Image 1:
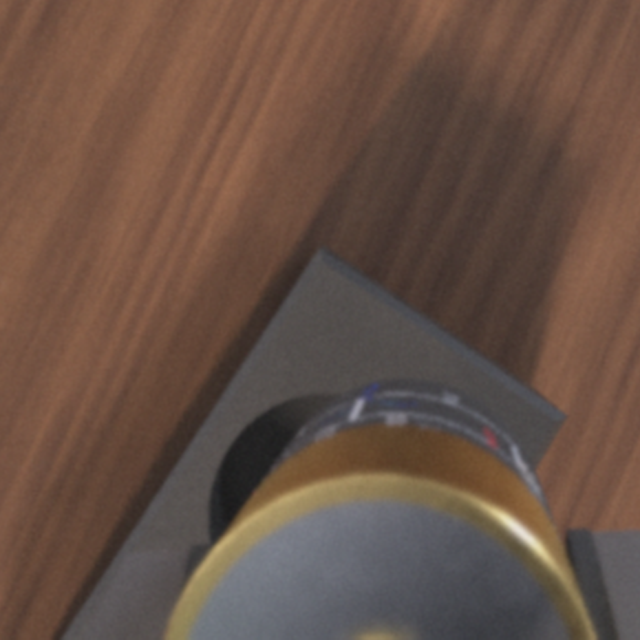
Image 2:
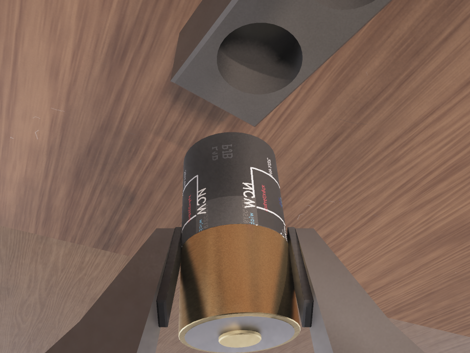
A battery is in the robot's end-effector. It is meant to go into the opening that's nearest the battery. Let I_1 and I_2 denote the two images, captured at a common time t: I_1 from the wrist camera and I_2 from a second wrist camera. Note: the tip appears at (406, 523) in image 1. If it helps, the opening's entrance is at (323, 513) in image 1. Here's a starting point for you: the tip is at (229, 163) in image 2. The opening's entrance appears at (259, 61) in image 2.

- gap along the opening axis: 48.3 mm
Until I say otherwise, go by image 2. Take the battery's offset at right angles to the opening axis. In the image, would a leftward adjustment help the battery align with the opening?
No
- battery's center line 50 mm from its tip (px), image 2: (237, 297)
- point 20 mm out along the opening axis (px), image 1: (321, 545)
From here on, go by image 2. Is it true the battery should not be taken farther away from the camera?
Yes
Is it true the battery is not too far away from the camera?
No
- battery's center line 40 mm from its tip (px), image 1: (391, 628)
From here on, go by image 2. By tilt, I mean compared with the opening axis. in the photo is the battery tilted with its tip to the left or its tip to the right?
left
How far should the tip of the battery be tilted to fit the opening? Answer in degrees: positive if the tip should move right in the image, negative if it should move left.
+5°
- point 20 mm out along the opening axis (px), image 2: (259, 93)
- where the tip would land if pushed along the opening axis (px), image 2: (233, 77)
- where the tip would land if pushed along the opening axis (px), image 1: (391, 452)
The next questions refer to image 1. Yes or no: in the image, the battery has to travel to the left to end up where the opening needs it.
Yes
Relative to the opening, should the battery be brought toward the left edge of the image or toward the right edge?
It should be brought toward the left edge.
